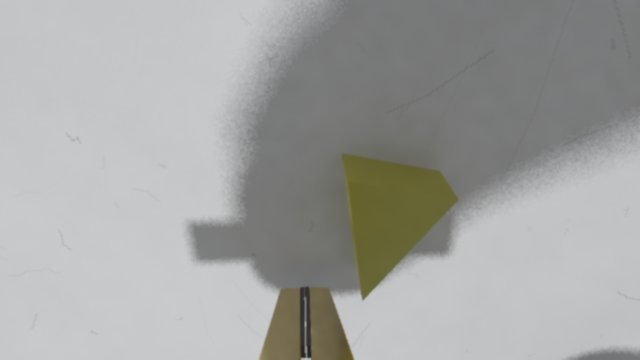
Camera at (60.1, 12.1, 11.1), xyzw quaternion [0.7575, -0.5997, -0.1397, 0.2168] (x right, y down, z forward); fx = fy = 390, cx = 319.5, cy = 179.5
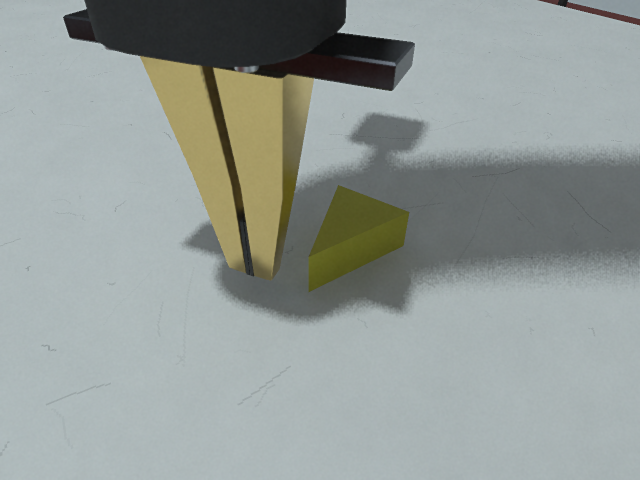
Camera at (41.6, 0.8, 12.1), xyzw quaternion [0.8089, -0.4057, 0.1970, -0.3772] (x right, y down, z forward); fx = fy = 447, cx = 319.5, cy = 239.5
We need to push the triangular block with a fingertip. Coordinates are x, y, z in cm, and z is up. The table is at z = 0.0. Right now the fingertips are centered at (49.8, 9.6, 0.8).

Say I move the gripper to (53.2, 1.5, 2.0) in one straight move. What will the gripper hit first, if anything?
The triangular block

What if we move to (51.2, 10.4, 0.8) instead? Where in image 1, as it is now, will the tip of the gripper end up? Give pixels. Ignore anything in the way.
(291, 259)

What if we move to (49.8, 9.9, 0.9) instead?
(297, 292)
